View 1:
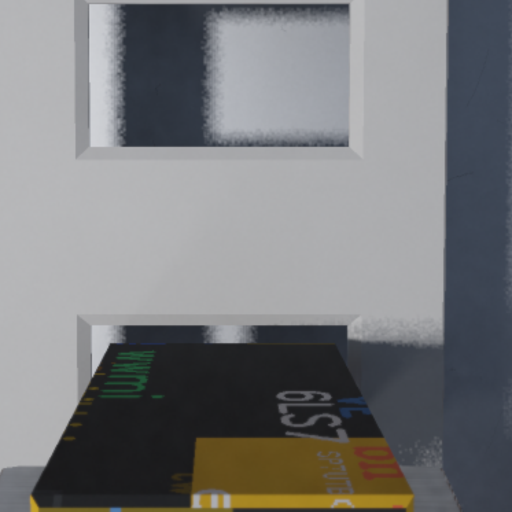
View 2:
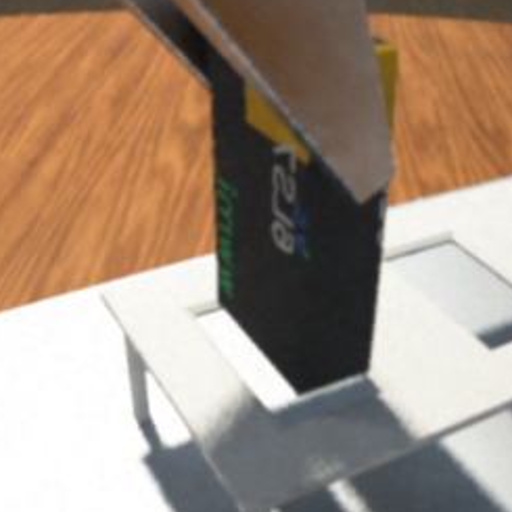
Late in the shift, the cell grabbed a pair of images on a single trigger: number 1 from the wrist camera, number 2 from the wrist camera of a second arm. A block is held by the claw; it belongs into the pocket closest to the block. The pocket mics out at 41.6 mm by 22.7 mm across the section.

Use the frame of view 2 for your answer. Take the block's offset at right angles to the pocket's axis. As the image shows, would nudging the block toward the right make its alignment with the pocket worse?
Yes
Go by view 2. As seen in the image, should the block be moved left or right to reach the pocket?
Left
